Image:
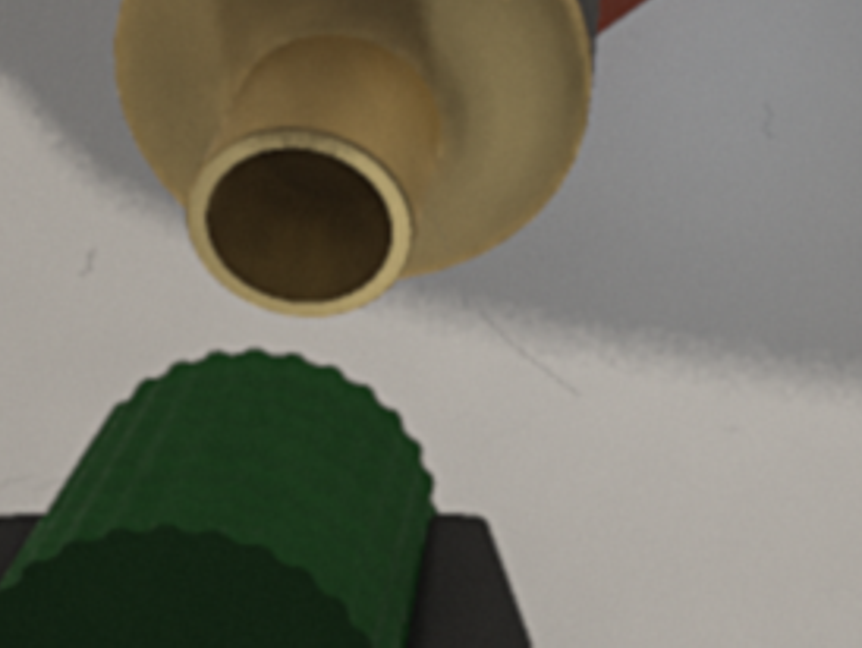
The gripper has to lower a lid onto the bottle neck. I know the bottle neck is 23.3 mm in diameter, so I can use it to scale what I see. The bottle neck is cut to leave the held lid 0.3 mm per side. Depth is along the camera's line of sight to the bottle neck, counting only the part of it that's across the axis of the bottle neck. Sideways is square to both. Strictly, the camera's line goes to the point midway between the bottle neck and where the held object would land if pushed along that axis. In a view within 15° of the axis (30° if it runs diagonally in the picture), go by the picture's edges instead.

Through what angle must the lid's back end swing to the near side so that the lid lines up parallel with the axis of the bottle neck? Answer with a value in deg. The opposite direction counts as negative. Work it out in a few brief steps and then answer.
If it were straight, the lid would be seen about 46° from end-on
It's seen about 37° from end-on
Its back end leans 46 - 37 = 9° to the near side, so its leading end points to the far side
So: -9
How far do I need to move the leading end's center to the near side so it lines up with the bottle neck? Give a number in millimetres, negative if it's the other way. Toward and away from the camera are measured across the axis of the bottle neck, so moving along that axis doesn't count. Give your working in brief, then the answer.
Leading end at (259, 510), bottle neck at (299, 227)
Gap along the axis ≈ 38.4 mm
Pushed straight on, it lands at (351, 224)
Its miss has a component of 17.8 px to the near side
Scale that way ≈ 8.18 px/mm
Offset = 17.8 / 8.18 = 2.2 mm
So: -2.2
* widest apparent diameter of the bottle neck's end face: 223 px
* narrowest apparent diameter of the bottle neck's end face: 181 px
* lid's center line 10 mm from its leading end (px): (225, 594)
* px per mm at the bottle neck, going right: 10.0
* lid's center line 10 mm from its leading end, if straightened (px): (226, 614)
